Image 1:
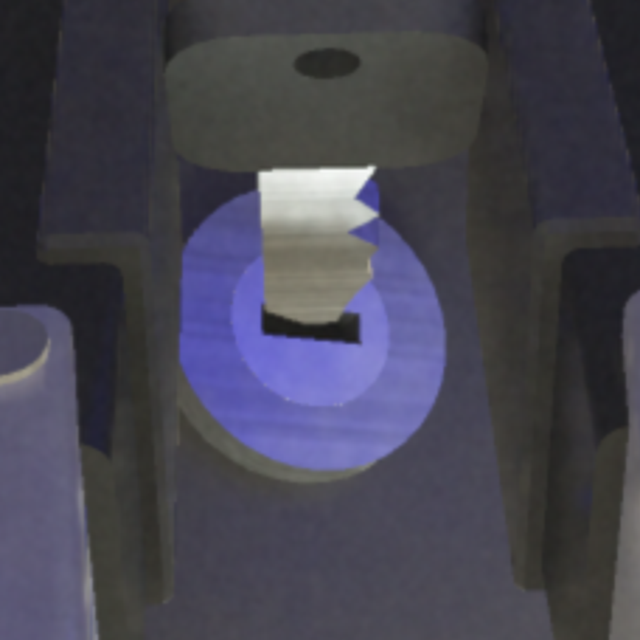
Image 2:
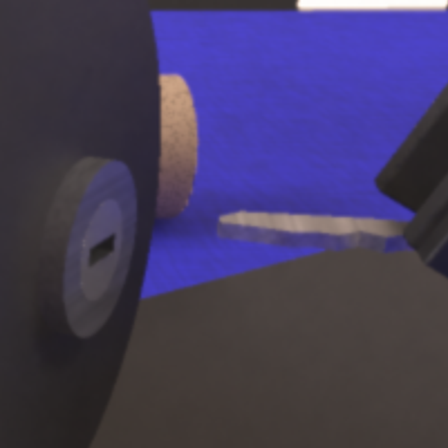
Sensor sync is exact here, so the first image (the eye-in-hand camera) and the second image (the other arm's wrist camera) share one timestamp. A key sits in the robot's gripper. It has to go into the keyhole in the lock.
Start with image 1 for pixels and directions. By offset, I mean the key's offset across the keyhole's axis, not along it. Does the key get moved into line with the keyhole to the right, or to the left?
right

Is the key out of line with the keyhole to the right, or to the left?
left

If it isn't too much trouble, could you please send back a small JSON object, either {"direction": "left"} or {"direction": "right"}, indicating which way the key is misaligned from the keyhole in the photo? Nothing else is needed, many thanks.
{"direction": "left"}

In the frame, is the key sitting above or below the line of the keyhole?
Below

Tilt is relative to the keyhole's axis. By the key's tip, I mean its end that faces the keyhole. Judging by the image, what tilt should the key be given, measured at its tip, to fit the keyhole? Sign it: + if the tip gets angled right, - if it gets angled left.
-22°

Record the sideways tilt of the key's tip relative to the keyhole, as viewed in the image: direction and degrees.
Right, 22°
